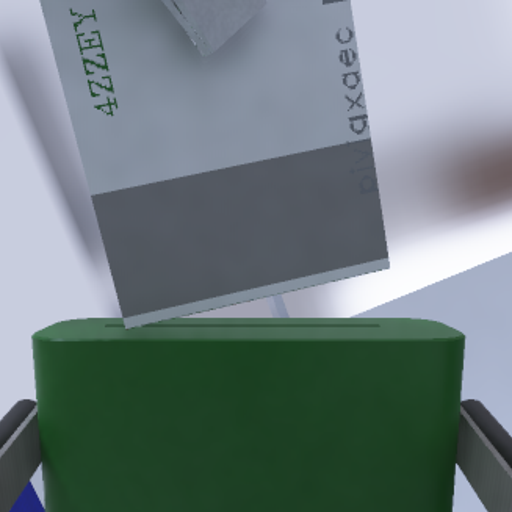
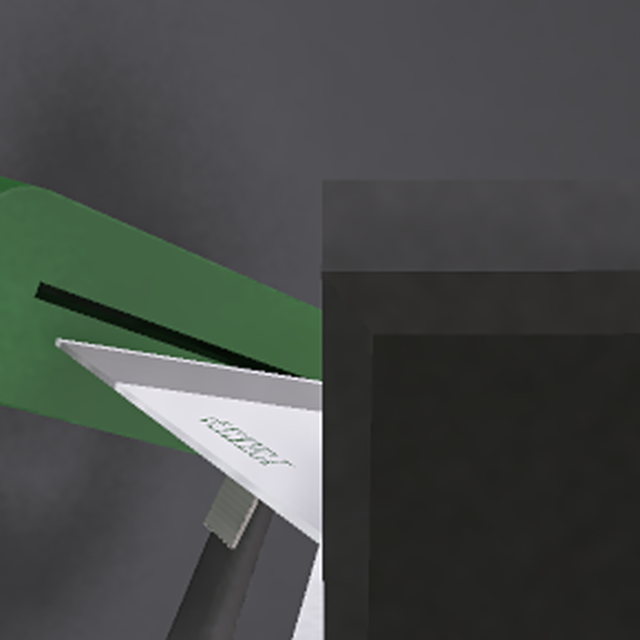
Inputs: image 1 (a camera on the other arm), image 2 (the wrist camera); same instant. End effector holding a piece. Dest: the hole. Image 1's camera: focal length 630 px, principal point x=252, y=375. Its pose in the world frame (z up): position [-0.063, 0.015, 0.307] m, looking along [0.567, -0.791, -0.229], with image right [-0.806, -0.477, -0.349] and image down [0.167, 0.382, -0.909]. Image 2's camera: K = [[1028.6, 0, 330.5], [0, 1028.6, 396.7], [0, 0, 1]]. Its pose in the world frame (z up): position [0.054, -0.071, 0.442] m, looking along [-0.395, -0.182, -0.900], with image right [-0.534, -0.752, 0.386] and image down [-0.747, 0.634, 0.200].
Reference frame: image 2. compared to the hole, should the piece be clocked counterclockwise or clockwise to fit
clockwise
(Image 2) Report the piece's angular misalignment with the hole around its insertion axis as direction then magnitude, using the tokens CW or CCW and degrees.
CCW 9.5
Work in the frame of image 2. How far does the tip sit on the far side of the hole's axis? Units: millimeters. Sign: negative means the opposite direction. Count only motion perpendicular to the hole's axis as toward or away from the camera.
3.8
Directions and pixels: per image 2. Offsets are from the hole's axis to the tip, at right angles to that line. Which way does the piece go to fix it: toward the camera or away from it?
Toward the camera, 3.8 mm.
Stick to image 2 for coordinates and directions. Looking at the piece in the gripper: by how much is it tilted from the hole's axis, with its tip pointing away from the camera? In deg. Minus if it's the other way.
11.6
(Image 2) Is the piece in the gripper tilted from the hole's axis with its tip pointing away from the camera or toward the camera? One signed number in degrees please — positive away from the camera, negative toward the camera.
11.6
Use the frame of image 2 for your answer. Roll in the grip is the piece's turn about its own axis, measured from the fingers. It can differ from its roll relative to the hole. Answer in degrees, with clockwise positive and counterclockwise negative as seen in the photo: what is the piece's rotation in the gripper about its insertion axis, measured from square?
+19.1°
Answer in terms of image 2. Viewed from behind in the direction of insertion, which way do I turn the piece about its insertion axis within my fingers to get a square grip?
Anticlockwise
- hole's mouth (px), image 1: x=242, y=325
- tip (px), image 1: x=261, y=298
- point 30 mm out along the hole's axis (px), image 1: x=242, y=170
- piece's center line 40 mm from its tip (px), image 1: x=217, y=82
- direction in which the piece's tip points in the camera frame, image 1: [0.20, 0.95, 0.25]
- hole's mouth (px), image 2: x=190, y=344
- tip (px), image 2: x=225, y=368
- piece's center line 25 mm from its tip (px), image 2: x=304, y=412
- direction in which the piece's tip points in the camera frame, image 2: [-0.51, -0.26, 0.82]
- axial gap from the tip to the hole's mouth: 5.7 mm
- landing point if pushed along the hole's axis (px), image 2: x=204, y=359
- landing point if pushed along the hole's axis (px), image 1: x=260, y=326
